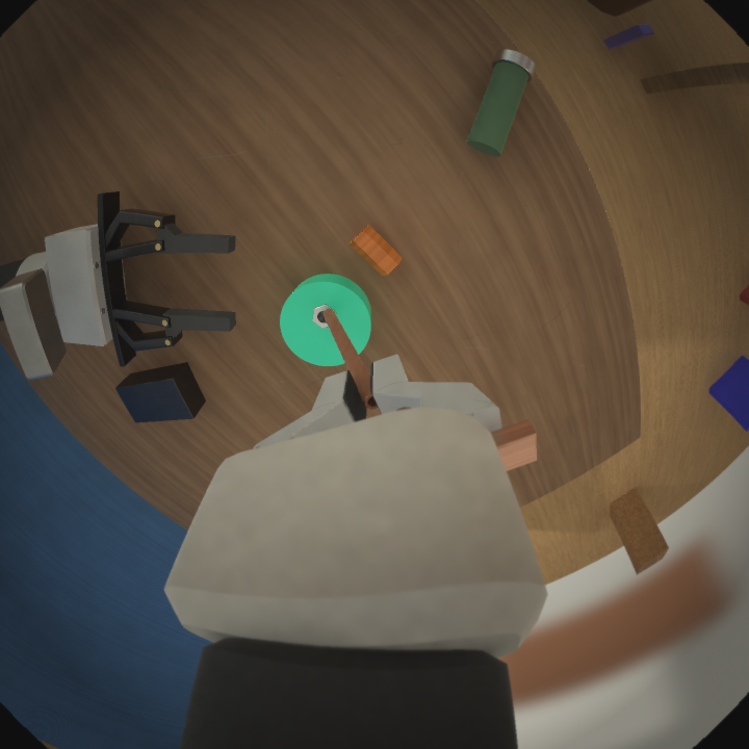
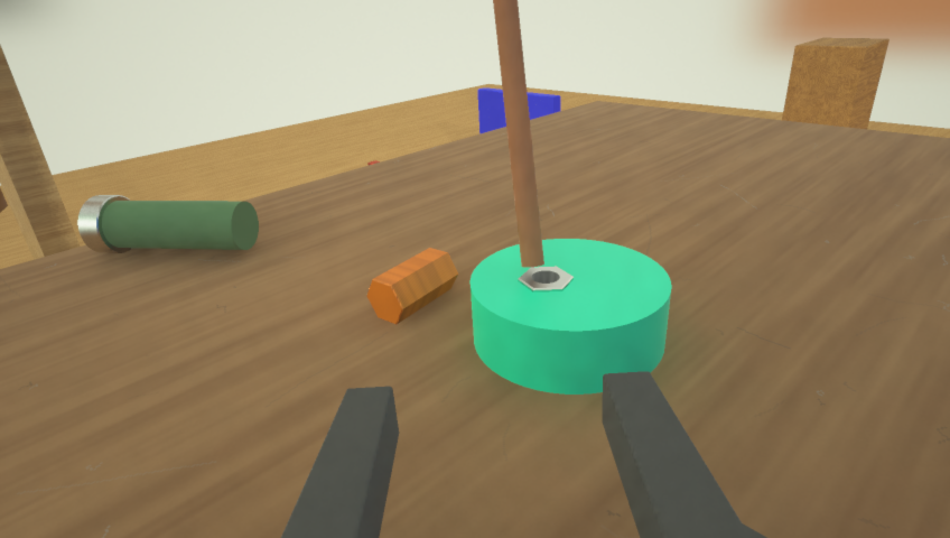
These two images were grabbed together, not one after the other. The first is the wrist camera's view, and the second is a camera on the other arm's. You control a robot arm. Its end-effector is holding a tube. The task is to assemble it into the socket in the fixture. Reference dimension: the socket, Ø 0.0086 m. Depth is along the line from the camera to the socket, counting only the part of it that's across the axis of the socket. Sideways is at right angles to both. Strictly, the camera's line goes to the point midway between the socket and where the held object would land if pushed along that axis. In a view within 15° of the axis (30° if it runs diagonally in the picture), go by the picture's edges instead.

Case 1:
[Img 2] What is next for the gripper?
Swing the tube's rear end 5° right and 16° closer to the camera, pivoting on its tip. Shift the tube 3.8 mm right and 2.8 mm closer to the camera. Then guide it straight in.
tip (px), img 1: (328, 313)
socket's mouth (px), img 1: (323, 317)
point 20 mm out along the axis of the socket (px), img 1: (318, 329)
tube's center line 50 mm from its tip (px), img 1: (345, 347)
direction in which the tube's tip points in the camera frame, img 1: [-0.28, -0.48, 0.83]
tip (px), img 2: (533, 265)
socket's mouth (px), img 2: (545, 276)
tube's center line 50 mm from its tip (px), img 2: (515, 97)
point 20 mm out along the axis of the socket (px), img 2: (545, 215)
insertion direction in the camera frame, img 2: [0.05, 0.90, 0.44]
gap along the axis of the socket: 2.6 mm
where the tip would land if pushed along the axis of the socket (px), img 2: (533, 272)
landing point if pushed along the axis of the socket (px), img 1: (329, 312)
